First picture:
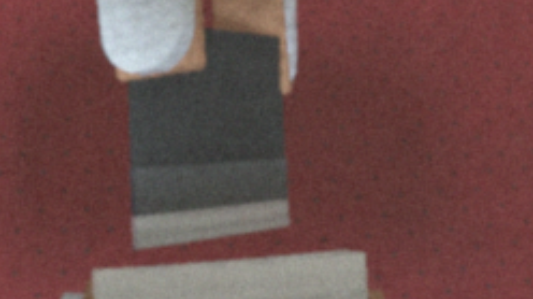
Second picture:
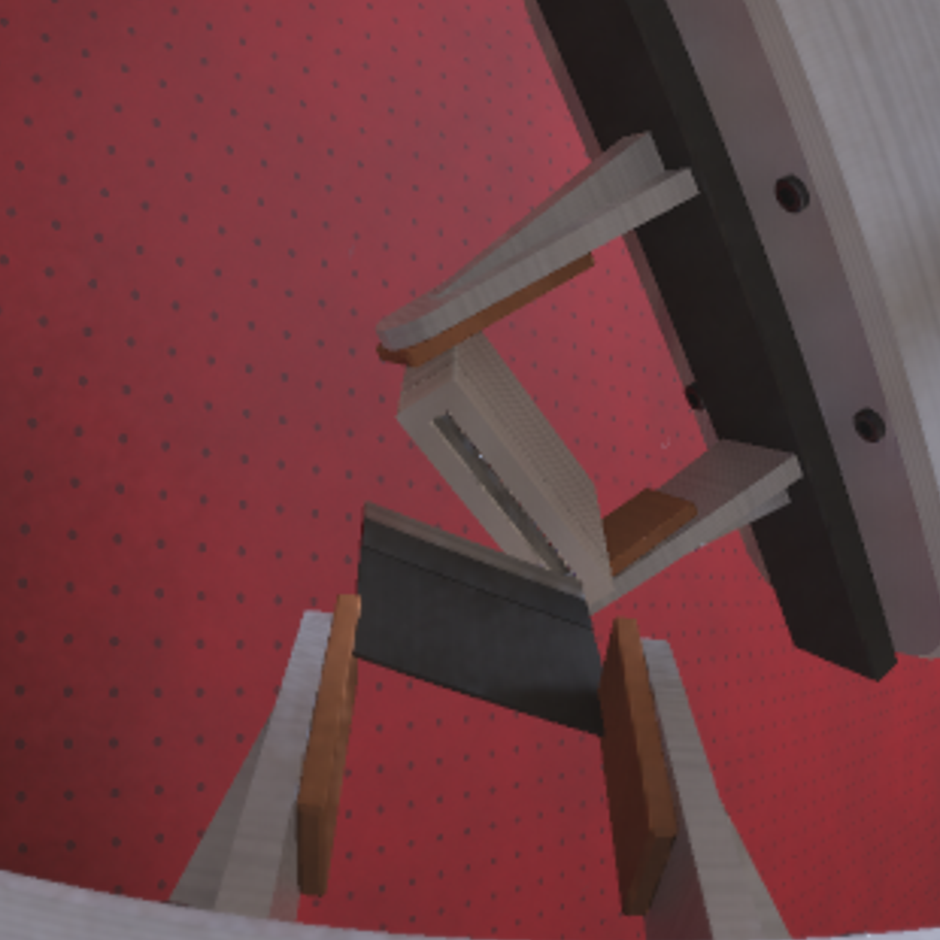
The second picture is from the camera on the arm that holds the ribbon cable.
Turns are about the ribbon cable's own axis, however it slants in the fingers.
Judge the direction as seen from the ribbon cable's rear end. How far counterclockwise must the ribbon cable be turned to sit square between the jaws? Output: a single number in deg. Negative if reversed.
19.5
